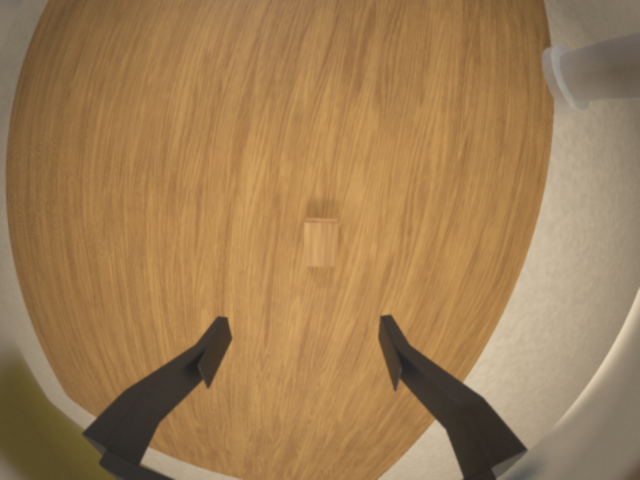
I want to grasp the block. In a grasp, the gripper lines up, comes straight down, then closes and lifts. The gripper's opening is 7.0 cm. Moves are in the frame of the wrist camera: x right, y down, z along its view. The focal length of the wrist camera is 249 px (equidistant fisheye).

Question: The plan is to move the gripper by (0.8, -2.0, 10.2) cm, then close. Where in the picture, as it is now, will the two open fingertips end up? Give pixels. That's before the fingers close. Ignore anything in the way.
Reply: (279, 265) and (361, 263)

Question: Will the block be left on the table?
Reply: No

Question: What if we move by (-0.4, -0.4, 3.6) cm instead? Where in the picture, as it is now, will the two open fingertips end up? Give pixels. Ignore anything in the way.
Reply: (244, 301) and (359, 299)

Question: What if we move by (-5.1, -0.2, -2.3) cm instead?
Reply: (120, 325) and (256, 342)

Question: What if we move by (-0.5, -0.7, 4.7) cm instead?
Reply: (246, 293) and (354, 291)

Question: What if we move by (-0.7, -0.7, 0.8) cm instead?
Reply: (221, 309) and (361, 309)
